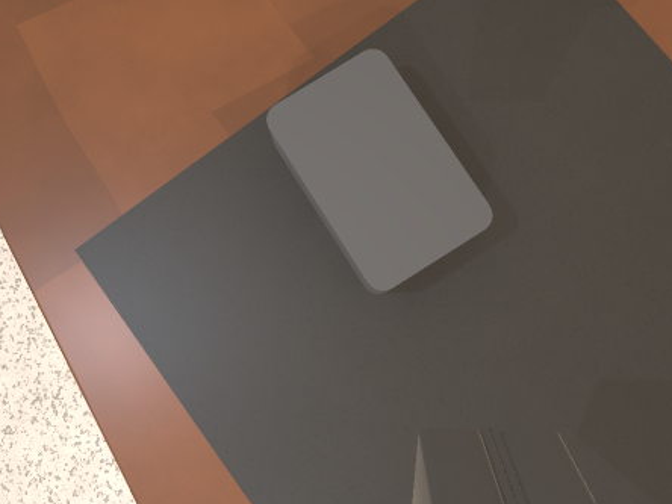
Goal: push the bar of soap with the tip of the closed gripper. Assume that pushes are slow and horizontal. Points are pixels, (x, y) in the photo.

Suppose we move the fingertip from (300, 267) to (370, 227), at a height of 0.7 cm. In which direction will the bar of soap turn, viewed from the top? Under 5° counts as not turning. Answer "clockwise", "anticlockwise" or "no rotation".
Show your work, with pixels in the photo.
In the photo, it goes mostly right.
The center of mass is at (375, 175).
The push's line passes below the center of mass.
Pushing right, below the center of mass, turns it counterclockwise.
Answer: anticlockwise
